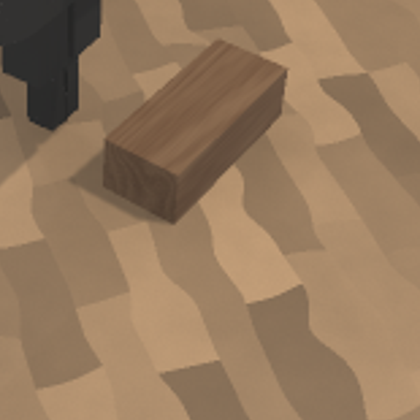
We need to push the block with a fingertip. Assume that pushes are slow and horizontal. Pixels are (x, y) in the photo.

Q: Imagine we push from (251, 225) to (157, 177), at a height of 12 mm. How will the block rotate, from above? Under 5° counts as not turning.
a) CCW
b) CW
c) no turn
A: b

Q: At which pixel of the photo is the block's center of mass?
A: (197, 126)

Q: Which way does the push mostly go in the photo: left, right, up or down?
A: left
